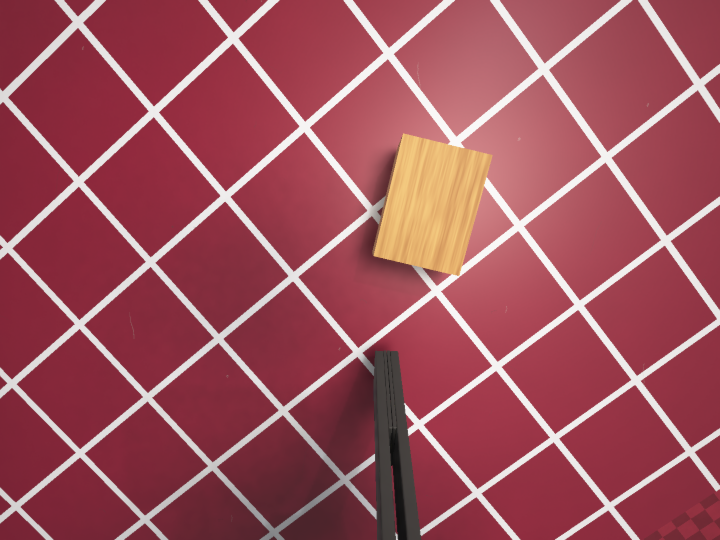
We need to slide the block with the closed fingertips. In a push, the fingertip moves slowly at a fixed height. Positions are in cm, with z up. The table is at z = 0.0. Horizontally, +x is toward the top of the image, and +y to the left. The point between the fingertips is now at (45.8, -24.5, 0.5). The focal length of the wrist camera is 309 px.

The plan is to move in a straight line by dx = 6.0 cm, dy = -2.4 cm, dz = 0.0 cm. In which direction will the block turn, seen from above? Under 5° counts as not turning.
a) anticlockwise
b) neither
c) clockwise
a
